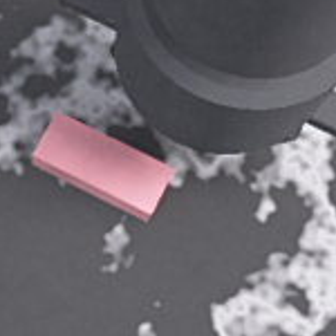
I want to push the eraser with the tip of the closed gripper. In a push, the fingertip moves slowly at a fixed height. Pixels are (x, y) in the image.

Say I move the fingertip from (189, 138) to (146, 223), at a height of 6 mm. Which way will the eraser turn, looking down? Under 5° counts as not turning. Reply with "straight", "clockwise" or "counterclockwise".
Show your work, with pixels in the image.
In the image, it goes mostly down.
The center of mass is at (102, 166).
The push's line passes right of the center of mass.
Pushing down, right of the center of mass, turns it clockwise.
Answer: clockwise
